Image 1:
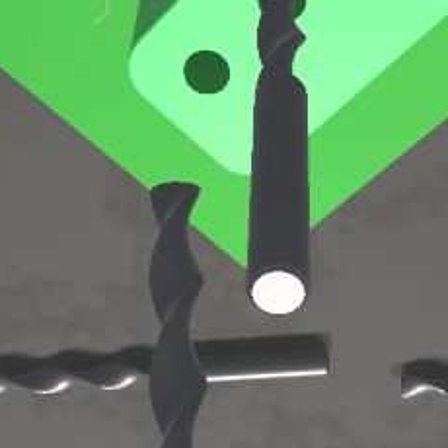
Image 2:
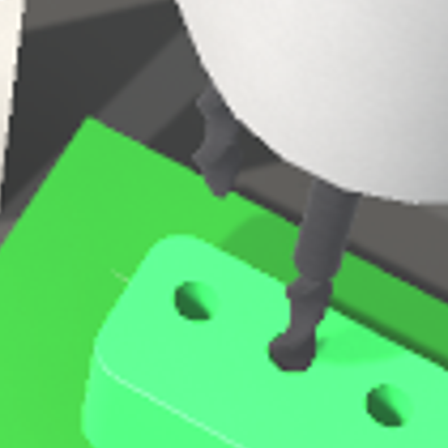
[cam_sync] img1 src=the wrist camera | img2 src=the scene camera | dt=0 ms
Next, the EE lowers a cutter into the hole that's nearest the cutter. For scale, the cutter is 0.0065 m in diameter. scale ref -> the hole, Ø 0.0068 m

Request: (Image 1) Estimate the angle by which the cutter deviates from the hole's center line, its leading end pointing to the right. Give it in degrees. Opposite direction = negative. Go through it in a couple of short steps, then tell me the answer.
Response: Leading end at (175, 190)
30 mm back along its center line: (178, 369)
If it were straight, that would be at (156, 347)
The difference has a component of 23.9 px to the right
At about 9.15 px/mm, that's 23.9 / 9.15 = 2.6 mm
Its back end leans asin(2.6 / 30) = 5° that way, so its leading end points to the left
Final answer: -5
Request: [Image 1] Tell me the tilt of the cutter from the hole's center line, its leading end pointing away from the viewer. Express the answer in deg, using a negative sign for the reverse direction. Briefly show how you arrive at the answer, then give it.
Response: Leading end at (175, 190)
30 mm back along its center line: (178, 369)
If it were straight, that would be at (156, 347)
The difference has a component of 20.8 px away from the viewer
At about 6.84 px/mm, that's 20.8 / 6.84 = 3.0 mm
Its back end leans asin(3.0 / 30) = 6° that way, so its leading end points toward the viewer
Final answer: -6
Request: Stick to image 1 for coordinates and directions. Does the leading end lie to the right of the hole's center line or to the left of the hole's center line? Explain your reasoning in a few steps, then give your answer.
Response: Leading end at (175, 190), hole at (206, 72)
Gap along the axis ≈ 30.0 mm
Pushed straight in, it lands at (189, 72)
Its miss has a component of 17.1 px to the left
Scale that way ≈ 7.01 px/mm
Offset = 17.1 / 7.01 = 2.4 mm
Final answer: left
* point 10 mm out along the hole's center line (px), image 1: (203, 108)
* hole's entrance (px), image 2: (195, 301)
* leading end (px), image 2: (215, 178)
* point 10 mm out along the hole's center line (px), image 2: (203, 266)
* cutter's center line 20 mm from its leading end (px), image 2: (219, 113)
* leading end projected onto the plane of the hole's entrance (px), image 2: (190, 286)
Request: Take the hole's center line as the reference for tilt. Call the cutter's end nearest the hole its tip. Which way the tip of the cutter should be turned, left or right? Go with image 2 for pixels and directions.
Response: It should be turned to the left.
